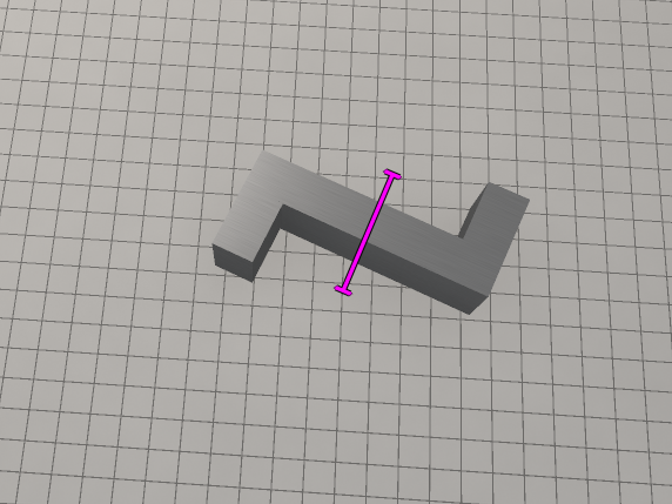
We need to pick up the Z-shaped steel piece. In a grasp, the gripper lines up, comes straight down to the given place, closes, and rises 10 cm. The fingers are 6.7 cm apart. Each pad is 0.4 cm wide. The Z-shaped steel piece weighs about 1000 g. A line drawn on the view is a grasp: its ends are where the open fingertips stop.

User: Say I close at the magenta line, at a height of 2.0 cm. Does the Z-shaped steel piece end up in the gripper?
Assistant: Yes
